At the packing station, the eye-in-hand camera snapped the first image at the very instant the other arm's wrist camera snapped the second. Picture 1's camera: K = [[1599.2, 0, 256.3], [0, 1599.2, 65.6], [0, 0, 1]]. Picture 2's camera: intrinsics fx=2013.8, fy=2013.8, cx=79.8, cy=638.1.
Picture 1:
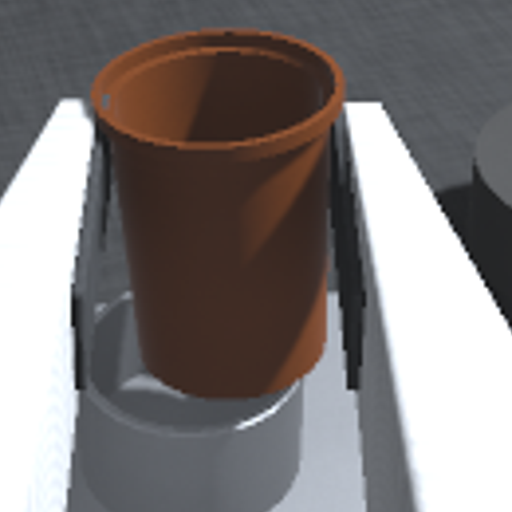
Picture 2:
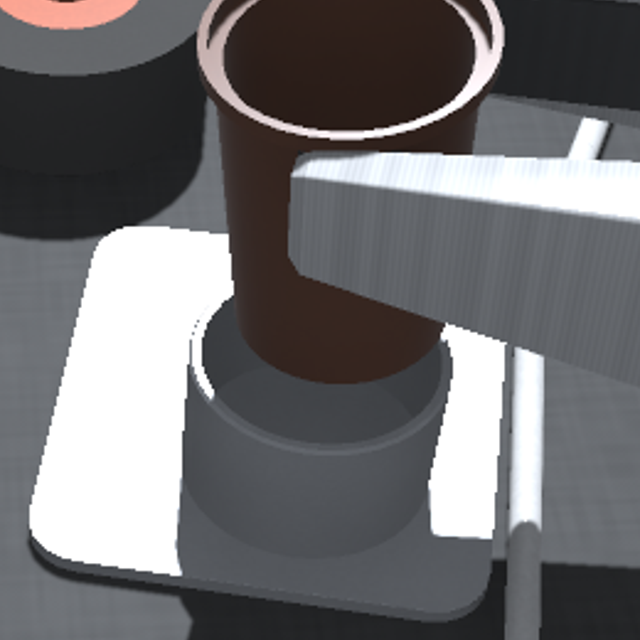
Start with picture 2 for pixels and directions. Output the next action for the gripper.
Swing the held cup's rear end 5° to the right and 3° further from the camera, pivoting on its bottom. Shift the held cup 1.4 mm to the left and 5.4 mm nearer to the camera. Then slide it straight in.
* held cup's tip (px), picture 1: x=232, y=340
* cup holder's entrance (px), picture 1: x=190, y=351
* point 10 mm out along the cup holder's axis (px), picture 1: x=189, y=292
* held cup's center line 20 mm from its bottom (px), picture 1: x=224, y=209
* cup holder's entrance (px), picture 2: x=321, y=354
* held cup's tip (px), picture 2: x=341, y=305
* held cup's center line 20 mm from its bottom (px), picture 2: x=345, y=171
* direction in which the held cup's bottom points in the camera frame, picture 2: [0.09, 0.57, 0.81]
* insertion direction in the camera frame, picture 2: [-0.01, 0.60, 0.80]
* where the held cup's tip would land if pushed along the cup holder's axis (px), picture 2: x=338, y=323
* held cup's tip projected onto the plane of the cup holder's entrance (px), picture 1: x=232, y=357
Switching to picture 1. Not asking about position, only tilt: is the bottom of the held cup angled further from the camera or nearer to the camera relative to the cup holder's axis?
nearer
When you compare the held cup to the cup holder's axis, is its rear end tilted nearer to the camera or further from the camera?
further
